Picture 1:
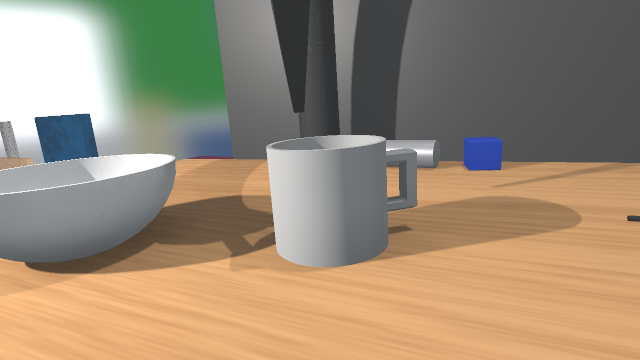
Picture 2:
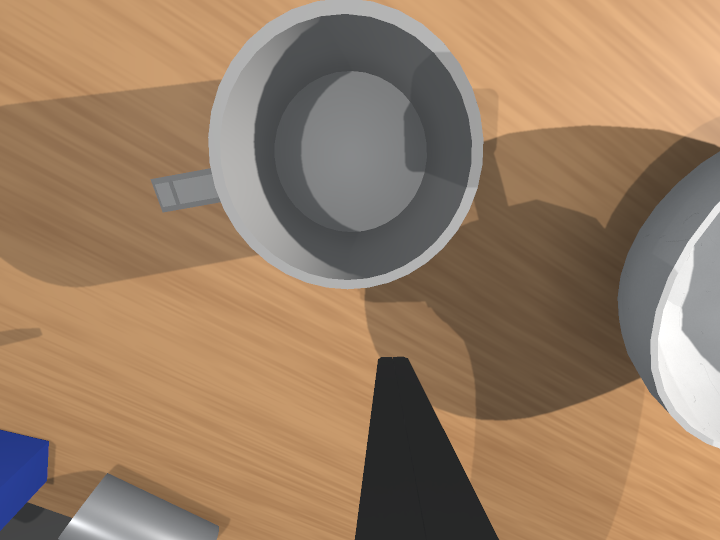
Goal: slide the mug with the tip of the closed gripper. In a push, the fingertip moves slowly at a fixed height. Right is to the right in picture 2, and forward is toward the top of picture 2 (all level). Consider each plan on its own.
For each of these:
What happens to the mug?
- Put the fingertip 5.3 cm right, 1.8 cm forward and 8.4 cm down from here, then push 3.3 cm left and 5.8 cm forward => It slides, and turns counterclockwise by about 30° (seen from above).
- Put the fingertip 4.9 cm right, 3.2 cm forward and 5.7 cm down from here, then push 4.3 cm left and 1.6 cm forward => It slides along with almost no turn.
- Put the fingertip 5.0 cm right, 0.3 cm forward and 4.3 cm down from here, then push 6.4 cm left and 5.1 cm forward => It slides along with almost no turn.
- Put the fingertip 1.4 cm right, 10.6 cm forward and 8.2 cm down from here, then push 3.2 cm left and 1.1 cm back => It slides, and turns counterclockwise by about 25° (seen from above).
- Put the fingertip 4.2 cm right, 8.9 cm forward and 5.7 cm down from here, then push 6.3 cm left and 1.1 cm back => It slides, and turns counterclockwise by about 25° (seen from above).
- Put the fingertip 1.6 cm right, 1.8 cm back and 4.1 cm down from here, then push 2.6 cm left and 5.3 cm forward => It slides along with almost no turn.
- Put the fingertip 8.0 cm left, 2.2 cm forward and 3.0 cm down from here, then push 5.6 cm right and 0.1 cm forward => It slides, and turns counterclockwise by about 15° (seen from above).
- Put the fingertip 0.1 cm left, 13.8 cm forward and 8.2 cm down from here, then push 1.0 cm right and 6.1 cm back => It slides, and turns clockwise by about 20° (seen from above).
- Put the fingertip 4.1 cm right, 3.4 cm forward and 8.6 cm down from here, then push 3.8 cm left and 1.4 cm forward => It slides along with almost no turn.
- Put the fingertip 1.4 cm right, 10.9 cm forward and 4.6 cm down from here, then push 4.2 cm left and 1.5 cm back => It slides, and turns counterclockwise by about 20° (seen from above).
